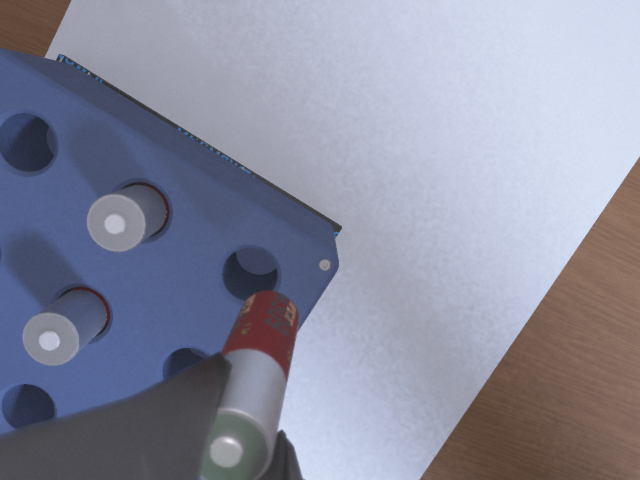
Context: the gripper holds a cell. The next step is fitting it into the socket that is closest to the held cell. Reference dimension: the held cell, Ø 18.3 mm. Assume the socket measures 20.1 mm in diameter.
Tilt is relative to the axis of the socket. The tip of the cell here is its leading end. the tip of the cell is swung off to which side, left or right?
right
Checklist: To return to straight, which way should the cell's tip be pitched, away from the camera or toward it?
The tip should be pitched 5° away from the camera.
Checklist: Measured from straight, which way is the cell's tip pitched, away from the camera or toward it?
The tip is pitched 5° toward the camera.
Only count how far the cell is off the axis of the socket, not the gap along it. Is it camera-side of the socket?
No.
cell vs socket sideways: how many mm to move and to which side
10.6 mm, left
